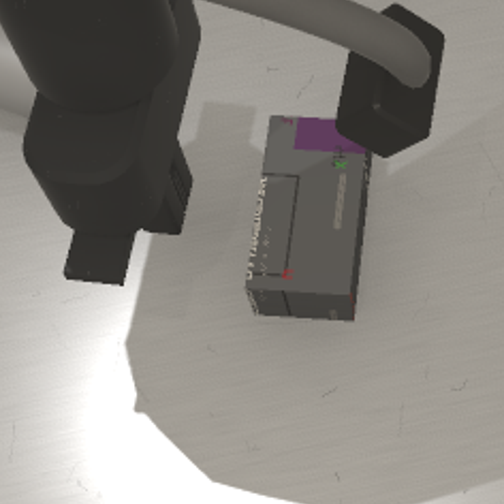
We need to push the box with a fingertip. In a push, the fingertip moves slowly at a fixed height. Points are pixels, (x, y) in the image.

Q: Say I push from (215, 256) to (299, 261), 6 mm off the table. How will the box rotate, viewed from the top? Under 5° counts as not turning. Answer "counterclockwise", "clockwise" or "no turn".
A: counterclockwise
